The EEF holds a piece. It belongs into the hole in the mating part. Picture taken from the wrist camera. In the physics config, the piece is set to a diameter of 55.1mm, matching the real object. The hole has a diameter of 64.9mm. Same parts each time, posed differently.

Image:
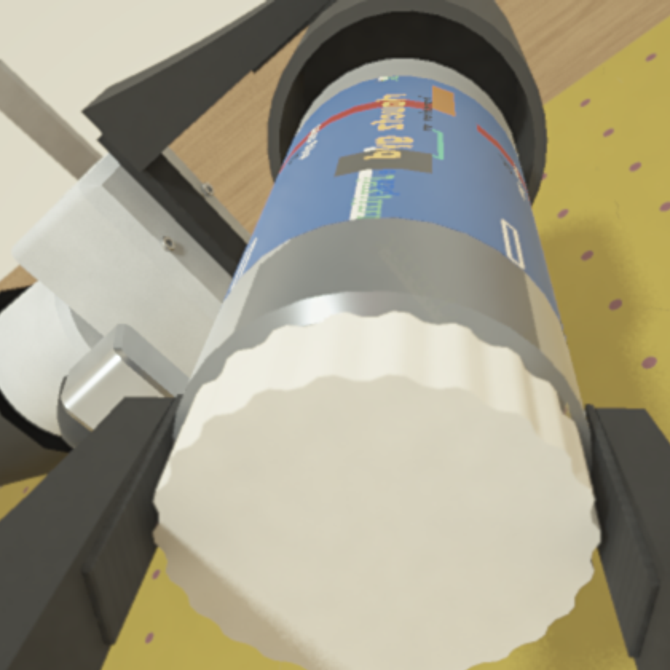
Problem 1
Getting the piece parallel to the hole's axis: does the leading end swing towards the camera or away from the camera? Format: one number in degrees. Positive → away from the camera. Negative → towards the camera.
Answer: 0
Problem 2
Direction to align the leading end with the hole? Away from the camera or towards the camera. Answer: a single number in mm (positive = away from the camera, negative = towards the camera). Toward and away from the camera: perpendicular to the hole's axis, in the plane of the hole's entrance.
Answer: -1.9
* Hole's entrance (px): (406, 157)

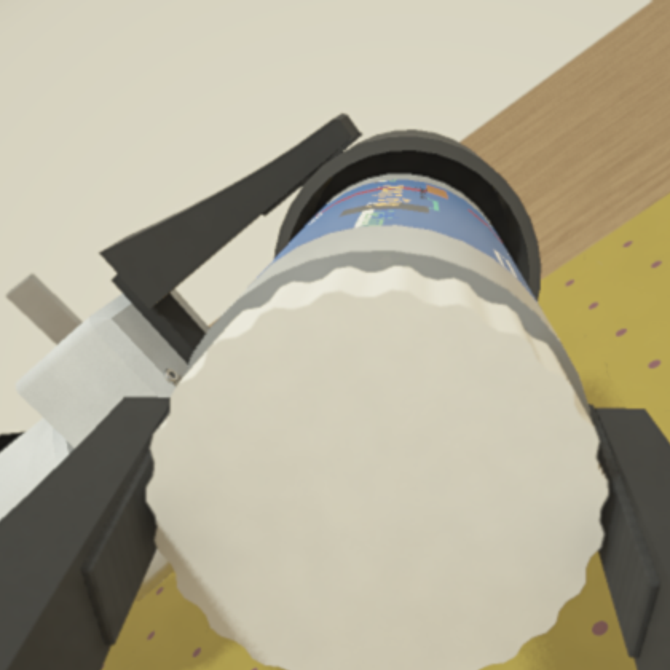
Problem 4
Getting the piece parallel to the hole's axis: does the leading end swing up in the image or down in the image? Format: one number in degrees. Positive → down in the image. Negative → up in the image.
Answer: 0
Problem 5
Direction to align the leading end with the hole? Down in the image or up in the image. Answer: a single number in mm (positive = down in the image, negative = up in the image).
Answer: -0.4
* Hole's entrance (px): (407, 282)

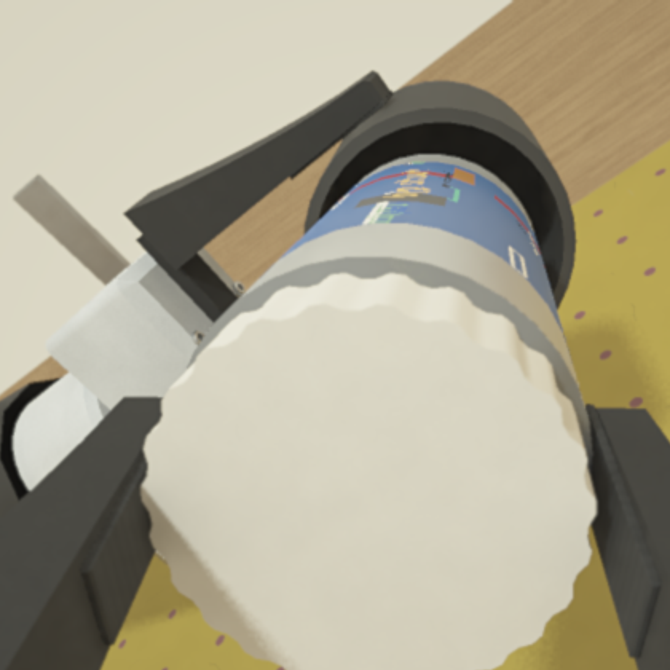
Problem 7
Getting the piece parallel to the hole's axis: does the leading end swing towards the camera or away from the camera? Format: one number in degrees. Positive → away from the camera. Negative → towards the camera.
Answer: -5
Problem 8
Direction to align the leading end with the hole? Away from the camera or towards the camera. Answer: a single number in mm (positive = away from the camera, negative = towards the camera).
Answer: -2.0
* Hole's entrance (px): (438, 256)

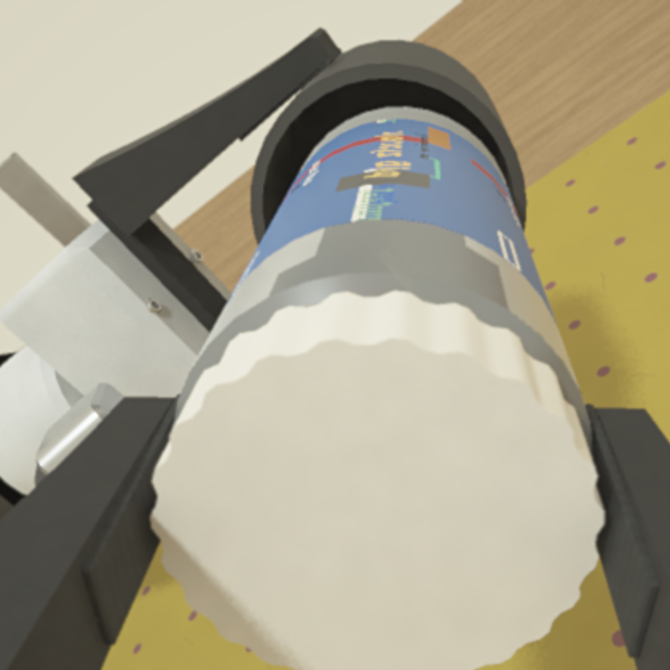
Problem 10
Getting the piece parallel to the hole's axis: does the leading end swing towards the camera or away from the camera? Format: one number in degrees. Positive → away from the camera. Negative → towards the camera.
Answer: 0
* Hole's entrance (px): (388, 218)

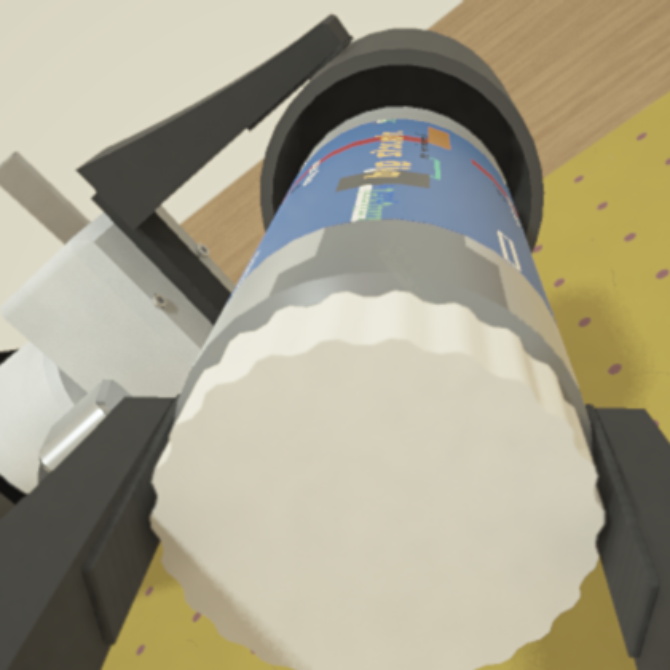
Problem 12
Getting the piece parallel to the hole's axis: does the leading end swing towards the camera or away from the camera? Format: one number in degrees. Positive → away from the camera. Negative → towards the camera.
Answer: 0
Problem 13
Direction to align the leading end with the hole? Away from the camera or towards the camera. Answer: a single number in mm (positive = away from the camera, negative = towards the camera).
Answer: -3.6
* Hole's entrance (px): (401, 209)

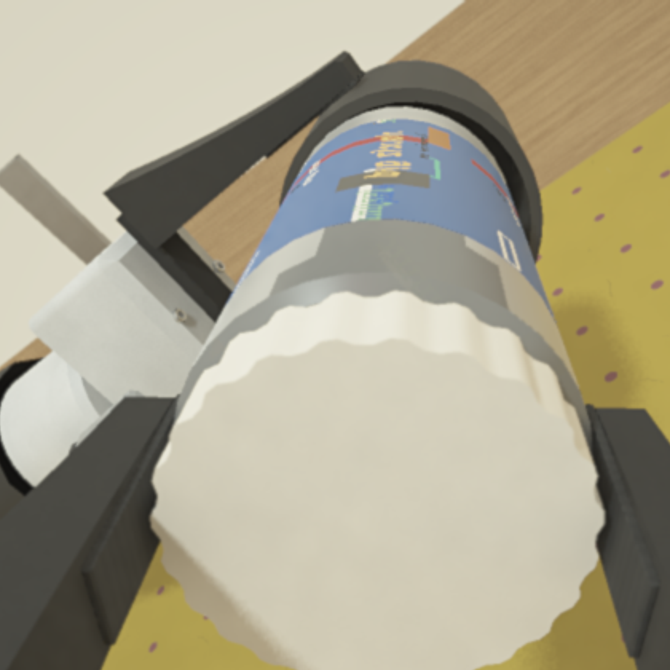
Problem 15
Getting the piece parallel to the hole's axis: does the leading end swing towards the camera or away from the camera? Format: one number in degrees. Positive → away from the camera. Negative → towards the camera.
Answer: 0
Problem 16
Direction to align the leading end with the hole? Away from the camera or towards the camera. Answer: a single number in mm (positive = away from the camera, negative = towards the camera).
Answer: 5.6
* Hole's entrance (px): (410, 233)

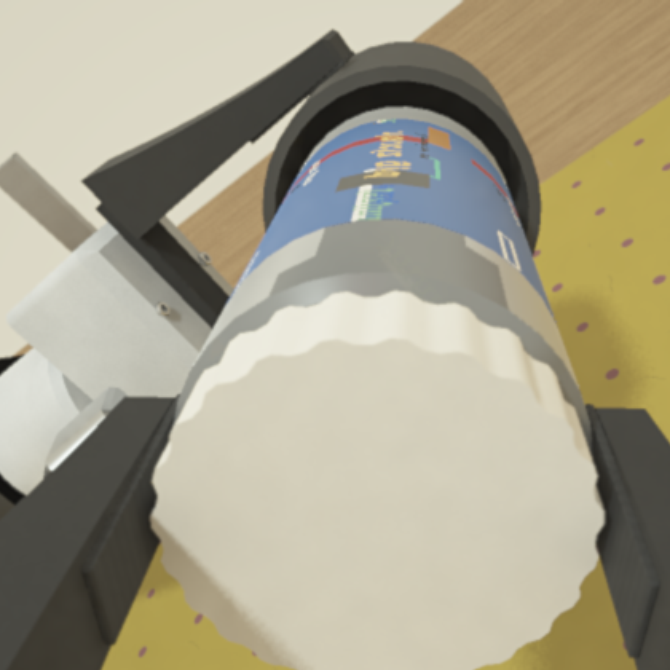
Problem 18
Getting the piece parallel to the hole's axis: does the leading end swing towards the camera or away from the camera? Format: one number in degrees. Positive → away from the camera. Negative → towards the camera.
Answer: 0
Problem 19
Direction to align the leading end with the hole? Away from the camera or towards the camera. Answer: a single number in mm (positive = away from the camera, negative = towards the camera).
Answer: 0.0
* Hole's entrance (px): (401, 221)

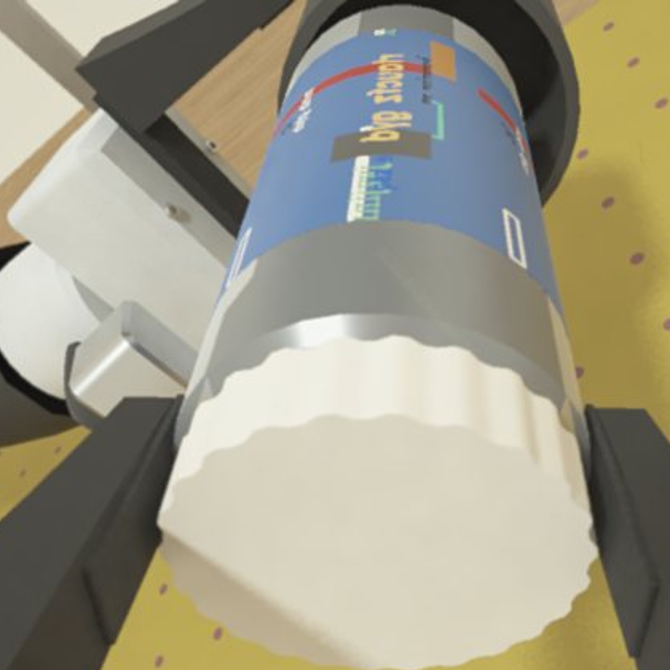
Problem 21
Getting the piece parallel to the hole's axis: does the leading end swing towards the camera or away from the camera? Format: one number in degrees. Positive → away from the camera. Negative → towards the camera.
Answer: 0
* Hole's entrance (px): (428, 130)
